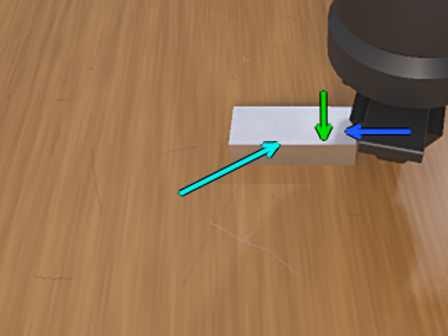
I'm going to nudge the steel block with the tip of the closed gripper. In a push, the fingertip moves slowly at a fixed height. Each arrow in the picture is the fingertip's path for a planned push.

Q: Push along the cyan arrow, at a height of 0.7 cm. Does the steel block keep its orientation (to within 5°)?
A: No.
